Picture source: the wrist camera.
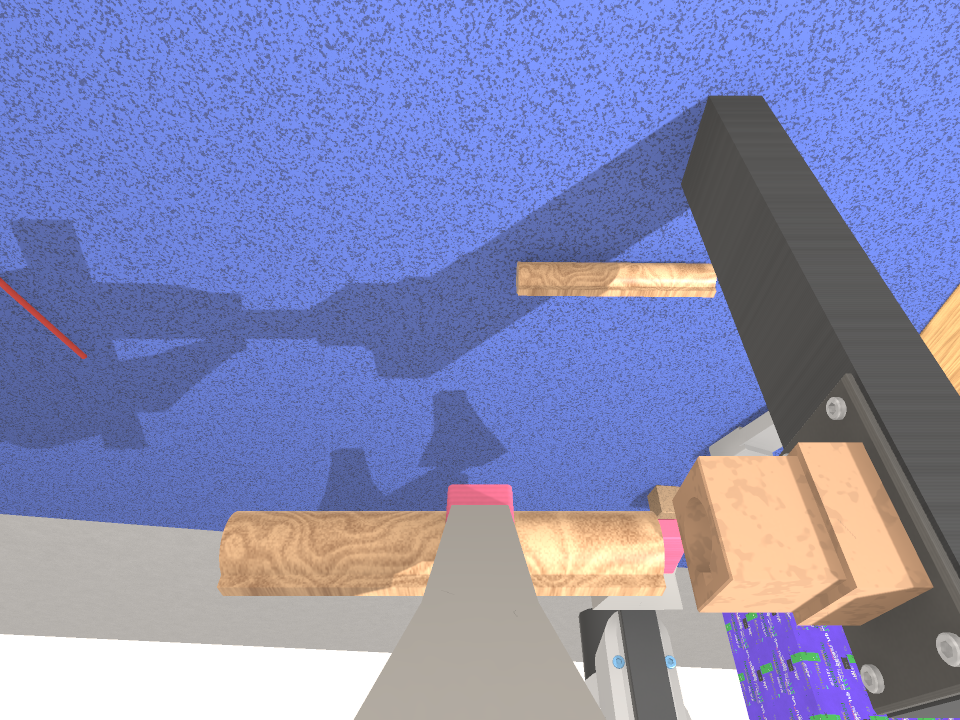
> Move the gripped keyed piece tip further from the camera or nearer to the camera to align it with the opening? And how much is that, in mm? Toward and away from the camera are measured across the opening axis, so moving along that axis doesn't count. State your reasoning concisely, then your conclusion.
Tip at x=653, y=546, opening at x=697, y=534
Gap along the axis ≈ 8.1 mm
Pushed straight in, it lands at x=691, y=546
Its miss has a component of 7.3 px further from the camera
Scale that way ≈ 1.7 px/mm
Offset = 7.3 / 1.7 = 4.3 mm
=> 4.3 mm nearer
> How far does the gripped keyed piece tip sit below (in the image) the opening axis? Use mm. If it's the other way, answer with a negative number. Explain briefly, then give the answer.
Tip at x=653, y=546, opening at x=697, y=534
Gap along the axis ≈ 8.1 mm
Pushed straight in, it lands at x=691, y=546
Its miss has a component of 12.5 px toward the bottom of the picture
Scale that way ≈ 4.99 px/mm
Offset = 12.5 / 4.99 = 2.5 mm
=> 2.5
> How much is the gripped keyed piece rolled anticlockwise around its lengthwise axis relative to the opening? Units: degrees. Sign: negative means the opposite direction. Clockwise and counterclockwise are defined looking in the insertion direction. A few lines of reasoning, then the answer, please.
Across its tip, its midline runs from x=645, y=511 to x=662, y=585
Matched to the opening, that would run from x=646, y=508 to x=661, y=587
So it's rolled about 7° anticlockwise
=> 7
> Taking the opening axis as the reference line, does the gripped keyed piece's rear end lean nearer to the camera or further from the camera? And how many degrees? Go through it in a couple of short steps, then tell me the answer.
If it were straight, the gripped keyed piece would be seen about 74° from end-on
It's seen about 74° from end-on
Its rear end leans 74 - 74 = 0°
=> 0 degrees
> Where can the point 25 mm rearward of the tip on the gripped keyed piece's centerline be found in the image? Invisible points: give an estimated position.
x=536, y=546
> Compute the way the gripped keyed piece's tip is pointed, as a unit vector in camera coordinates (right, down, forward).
[1.00, 0.00, 0.00]
